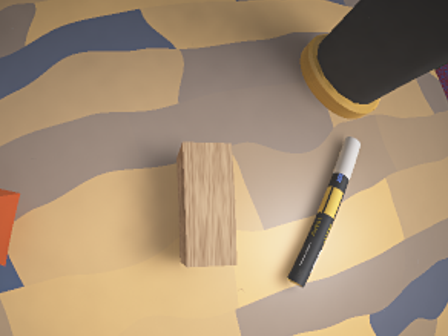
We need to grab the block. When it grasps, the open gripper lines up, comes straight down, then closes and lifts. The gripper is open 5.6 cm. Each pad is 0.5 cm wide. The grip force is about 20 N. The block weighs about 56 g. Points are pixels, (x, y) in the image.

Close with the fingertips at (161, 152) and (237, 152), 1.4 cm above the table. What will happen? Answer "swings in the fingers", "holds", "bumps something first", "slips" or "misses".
holds
